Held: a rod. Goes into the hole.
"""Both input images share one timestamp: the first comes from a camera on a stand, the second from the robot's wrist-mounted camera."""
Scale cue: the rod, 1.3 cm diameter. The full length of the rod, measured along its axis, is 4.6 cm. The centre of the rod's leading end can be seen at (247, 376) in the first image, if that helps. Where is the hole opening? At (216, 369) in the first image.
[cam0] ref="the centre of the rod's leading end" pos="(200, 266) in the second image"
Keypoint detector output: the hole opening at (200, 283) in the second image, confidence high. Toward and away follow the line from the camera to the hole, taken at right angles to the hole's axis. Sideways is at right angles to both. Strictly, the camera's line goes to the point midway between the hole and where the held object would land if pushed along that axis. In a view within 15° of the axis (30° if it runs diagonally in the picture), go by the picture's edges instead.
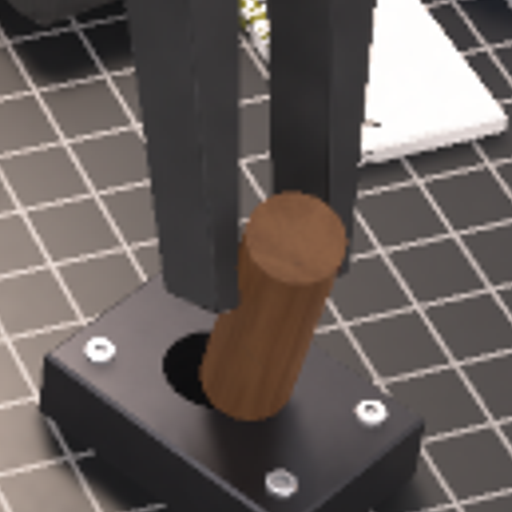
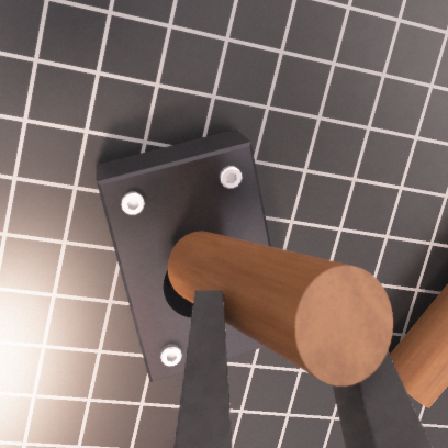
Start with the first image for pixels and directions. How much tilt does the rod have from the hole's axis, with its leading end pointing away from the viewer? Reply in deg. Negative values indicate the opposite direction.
20
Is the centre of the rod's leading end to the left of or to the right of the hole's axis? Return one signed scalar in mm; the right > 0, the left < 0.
4.3
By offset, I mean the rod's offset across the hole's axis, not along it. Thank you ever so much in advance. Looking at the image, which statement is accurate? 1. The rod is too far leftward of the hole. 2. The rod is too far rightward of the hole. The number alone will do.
2
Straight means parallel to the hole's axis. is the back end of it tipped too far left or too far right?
right
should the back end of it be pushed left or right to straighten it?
left
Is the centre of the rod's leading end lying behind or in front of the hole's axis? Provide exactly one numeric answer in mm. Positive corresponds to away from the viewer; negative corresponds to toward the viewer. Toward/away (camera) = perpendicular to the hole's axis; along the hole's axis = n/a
-3.4
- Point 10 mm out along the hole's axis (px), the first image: (223, 320)
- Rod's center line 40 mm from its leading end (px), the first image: (289, 256)
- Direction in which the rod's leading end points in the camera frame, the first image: [0.01, 0.49, 0.87]
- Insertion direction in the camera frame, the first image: [0.00, 0.76, 0.65]
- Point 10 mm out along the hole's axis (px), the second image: (211, 310)
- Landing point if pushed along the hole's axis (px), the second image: (197, 258)
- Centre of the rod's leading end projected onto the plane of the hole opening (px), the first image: (244, 392)
